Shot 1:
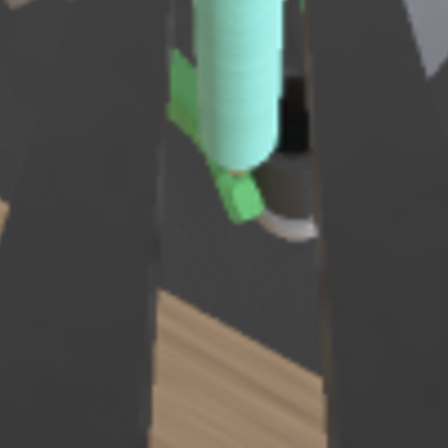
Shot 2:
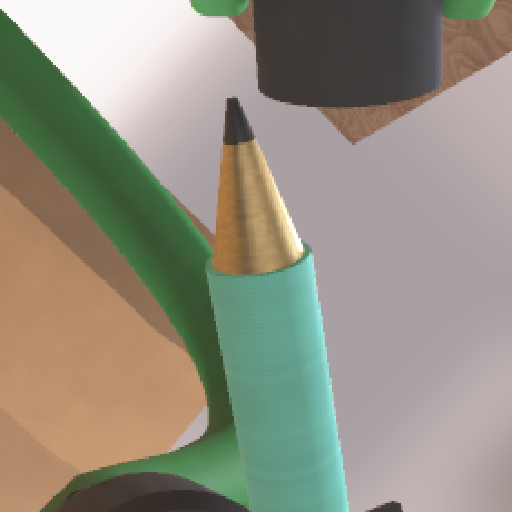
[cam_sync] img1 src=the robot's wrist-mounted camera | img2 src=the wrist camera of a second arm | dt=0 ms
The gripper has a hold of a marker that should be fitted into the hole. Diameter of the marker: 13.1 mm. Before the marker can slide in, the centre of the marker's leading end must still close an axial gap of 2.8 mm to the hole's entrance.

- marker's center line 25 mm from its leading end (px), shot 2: (265, 297)

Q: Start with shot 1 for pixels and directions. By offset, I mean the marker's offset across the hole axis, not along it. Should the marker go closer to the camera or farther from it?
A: Farther

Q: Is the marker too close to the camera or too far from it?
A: Too close
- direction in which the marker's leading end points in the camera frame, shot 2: [-0.13, -0.91, -0.39]
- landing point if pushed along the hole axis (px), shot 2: (230, 74)
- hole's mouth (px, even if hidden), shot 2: (349, 82)
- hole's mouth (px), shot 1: (291, 112)

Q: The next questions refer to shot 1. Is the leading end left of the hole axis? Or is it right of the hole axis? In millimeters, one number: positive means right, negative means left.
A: -11
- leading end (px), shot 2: (232, 98)

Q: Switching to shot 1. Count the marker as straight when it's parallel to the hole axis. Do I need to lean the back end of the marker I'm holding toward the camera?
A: Yes.

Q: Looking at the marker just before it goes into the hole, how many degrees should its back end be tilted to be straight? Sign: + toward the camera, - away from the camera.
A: +4°
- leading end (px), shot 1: (238, 175)

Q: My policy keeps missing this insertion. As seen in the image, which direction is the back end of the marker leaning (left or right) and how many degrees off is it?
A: Right, 4 degrees

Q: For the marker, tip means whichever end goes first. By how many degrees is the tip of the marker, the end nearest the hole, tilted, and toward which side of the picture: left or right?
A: 4° to the left
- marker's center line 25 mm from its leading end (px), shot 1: (238, 114)
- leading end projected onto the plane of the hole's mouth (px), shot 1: (239, 180)
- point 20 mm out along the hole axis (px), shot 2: (355, 251)

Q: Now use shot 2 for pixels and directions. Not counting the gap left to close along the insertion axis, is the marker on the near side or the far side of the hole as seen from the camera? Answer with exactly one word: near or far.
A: far

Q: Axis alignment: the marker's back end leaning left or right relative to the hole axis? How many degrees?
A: 5° right

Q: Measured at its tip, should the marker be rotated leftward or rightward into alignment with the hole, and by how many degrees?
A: Rightward, 5°
